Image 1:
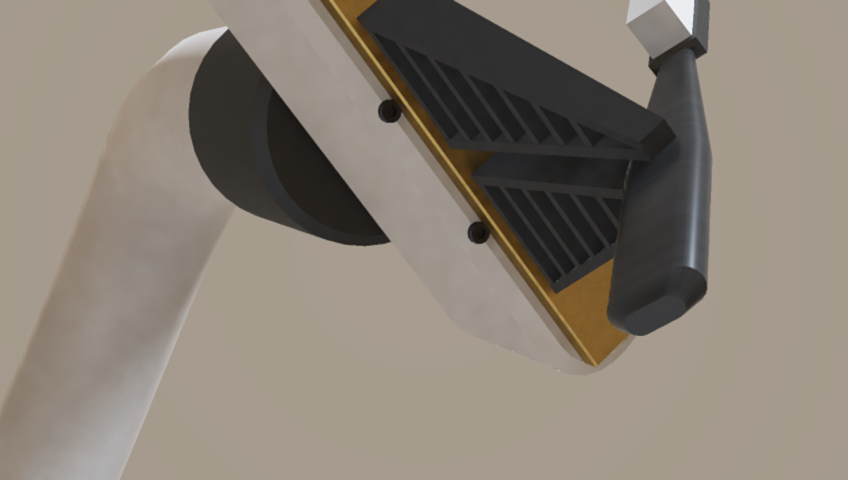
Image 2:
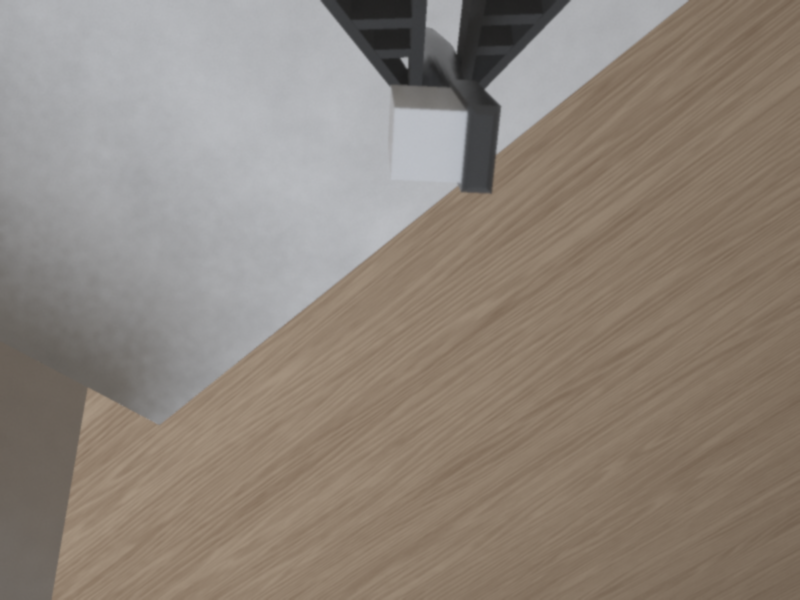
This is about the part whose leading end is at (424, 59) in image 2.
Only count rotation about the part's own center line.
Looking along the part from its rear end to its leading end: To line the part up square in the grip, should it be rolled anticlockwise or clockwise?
Anticlockwise
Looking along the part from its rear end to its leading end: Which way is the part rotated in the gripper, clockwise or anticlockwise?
Clockwise
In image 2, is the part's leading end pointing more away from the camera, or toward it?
Away
